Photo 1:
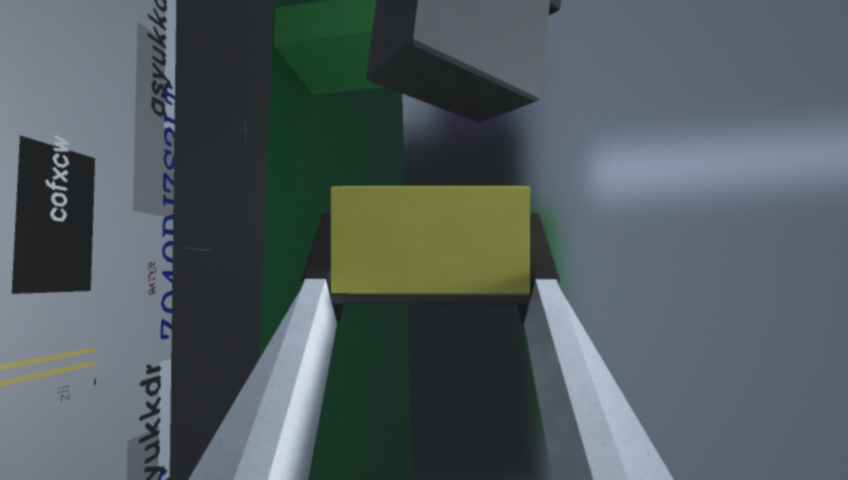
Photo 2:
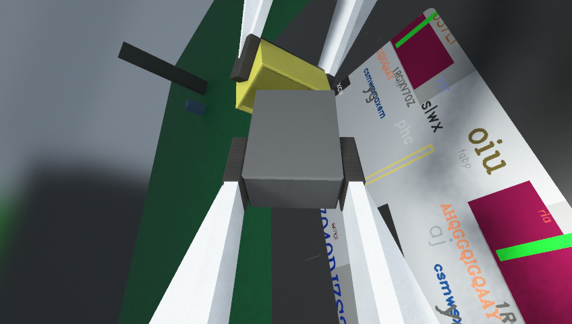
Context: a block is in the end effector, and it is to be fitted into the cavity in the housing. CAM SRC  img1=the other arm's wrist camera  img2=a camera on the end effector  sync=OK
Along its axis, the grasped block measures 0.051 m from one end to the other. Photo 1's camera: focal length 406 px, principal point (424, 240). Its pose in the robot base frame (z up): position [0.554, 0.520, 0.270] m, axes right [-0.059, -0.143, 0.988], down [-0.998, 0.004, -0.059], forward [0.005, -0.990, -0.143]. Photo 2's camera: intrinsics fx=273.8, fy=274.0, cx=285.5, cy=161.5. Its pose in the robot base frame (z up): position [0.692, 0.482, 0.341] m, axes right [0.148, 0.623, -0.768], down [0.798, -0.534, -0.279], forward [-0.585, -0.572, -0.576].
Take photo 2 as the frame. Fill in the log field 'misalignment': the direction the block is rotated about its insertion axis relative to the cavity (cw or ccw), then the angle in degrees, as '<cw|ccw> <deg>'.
ccw 33
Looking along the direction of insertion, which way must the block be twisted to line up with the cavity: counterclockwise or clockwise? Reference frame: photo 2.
clockwise
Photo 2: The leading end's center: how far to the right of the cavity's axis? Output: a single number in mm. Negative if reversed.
5.3
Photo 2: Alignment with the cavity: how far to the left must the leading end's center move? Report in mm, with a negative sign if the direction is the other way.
5.3
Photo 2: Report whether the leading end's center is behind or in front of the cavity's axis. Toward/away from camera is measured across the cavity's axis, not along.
In front
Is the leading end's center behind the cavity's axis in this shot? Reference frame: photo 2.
No
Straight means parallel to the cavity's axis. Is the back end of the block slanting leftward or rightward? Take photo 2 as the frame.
It slants leftward.
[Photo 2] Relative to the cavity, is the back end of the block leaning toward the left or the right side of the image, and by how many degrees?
Toward the left side, 8 degrees
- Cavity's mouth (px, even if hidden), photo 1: (430, 193)
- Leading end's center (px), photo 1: (452, 91)
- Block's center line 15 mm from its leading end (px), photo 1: (459, 33)
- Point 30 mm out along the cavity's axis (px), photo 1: (430, 87)
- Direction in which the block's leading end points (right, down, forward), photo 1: [-0.12, 0.99, -0.08]
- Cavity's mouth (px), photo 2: (284, 102)
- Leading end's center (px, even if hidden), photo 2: (295, 107)
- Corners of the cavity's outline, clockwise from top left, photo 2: (264, 69), (326, 98), (300, 128), (242, 106)
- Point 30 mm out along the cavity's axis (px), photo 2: (290, 138)
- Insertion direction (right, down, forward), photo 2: [-0.10, -0.78, 0.62]
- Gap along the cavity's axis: 23.5 mm
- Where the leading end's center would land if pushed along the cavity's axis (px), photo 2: (290, 79)
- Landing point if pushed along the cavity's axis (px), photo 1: (452, 186)
